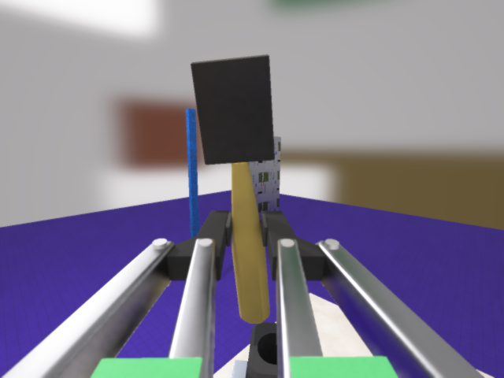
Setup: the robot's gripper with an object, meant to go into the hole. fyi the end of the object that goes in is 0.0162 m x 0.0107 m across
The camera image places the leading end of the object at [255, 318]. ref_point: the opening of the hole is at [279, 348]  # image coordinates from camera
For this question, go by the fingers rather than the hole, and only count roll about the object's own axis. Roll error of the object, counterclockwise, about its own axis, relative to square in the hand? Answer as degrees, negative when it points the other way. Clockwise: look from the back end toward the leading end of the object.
-4

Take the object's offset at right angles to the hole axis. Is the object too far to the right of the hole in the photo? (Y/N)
N

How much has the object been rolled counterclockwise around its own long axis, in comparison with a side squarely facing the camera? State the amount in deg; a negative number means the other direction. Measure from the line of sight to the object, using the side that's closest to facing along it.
-7

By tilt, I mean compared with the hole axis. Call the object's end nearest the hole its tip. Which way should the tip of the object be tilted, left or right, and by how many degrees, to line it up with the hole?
Left, 4 degrees

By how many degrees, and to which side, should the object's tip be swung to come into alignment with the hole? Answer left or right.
4 degrees, left

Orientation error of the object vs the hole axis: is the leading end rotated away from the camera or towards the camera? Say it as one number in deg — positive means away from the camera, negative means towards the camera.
1

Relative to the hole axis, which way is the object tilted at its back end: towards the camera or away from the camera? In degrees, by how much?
towards, 1°

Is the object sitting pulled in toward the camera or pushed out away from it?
Pushed out away from the camera, 4 mm.

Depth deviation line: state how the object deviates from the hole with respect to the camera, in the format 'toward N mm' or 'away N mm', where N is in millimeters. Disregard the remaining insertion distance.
away 4 mm

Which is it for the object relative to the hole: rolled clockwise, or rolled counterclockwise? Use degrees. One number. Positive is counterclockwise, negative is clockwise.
2
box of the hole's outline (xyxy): [257, 333, 302, 365]
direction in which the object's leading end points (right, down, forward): [0.08, 0.95, 0.30]
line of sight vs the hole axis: 40°
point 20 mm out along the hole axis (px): [280, 318]
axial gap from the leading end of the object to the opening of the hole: 15 mm
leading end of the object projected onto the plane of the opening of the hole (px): [255, 340]
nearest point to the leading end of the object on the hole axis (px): [280, 326]
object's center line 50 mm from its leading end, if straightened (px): [254, 234]
